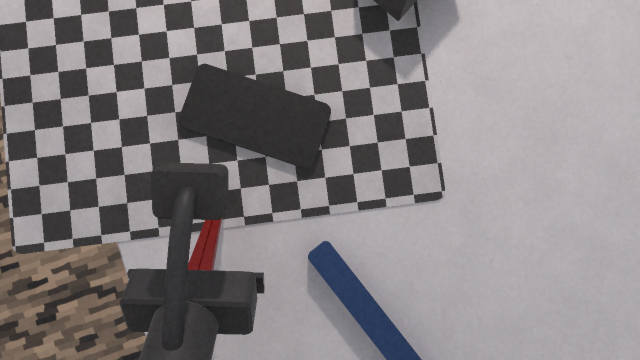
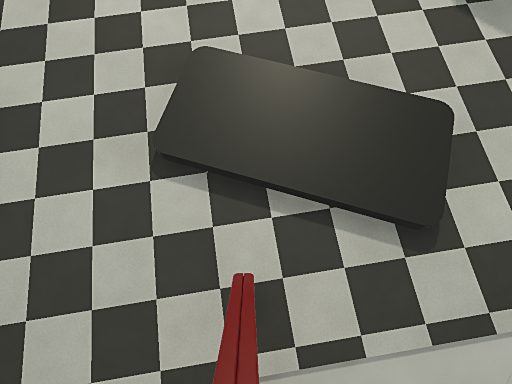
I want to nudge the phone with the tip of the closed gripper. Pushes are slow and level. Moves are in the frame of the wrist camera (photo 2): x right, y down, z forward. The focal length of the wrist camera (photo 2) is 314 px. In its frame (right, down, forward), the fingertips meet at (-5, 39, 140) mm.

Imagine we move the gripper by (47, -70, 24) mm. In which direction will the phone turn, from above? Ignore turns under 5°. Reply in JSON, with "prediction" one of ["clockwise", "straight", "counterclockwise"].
{"prediction": "counterclockwise"}

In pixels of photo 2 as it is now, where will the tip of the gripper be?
(335, 131)

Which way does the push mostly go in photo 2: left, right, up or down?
up

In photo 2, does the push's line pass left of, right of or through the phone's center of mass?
Right of it
